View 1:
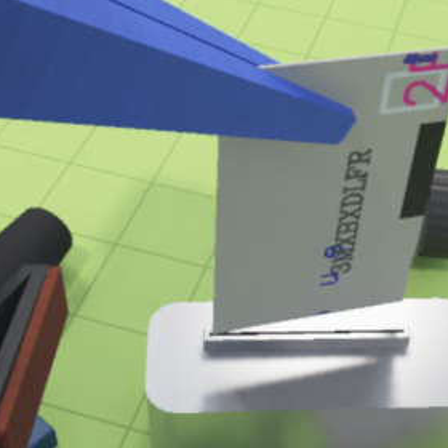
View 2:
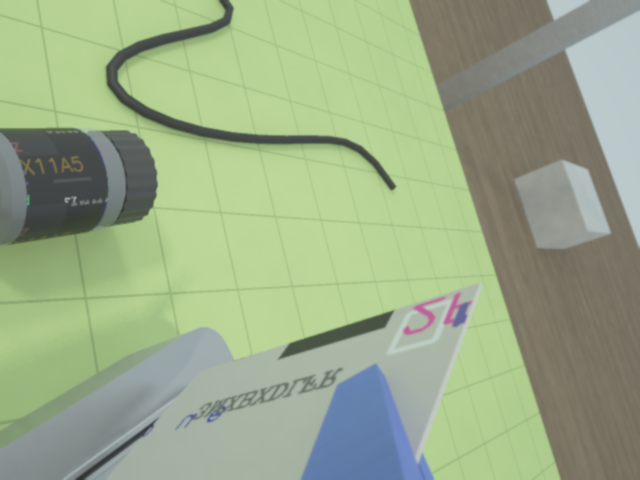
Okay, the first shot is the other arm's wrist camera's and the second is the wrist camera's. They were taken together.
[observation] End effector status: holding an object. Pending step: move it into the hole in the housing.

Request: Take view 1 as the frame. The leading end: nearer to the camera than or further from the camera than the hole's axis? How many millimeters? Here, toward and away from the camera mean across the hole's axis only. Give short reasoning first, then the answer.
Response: View 1: leading end at (309, 316), hole at (307, 332)
View 2: leading end at (138, 444), hole at (122, 447)
Let g be the gap along the axis, d the offset away from view 1's camera, and s the offset to the right in view 1
s ≈ 0.0 mm
In view 1 it looks 4.3 mm out along the axis: 0.62 g + 0.78 d = 4.3
In view 2 it looks 0.0 mm across the axis (down is positive): -0.98 d - 0.21 s = 0.0
Solving: g = 6.9 mm, d = 0.0 mm
So: 0.0 mm

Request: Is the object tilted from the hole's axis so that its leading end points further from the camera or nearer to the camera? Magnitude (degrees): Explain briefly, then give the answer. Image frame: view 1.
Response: If it were straight, the object would be seen about 39° from end-on
It's seen about 39° from end-on
Its rear end leans 39 - 39 = 0°
So: 0°

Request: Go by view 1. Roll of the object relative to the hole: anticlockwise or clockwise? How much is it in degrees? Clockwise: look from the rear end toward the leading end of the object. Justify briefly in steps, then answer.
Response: Across its leading end, its midline runs from (217, 332) to (397, 301)
Matched to the hole, that would run from (215, 317) to (401, 316)
So it's rolled about 12° anticlockwise
So: 12° anticlockwise
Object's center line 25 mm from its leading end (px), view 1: (318, 255)
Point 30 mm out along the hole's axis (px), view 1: (315, 259)
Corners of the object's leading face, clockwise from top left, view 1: (217, 331), (396, 300), (397, 303), (217, 333)
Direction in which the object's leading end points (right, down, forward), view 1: [-0.07, 0.72, 0.69]
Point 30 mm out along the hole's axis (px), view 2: (197, 430)
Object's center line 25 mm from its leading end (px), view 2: (205, 428)
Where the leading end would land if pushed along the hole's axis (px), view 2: (122, 447)
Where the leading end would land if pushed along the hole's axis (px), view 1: (307, 332)
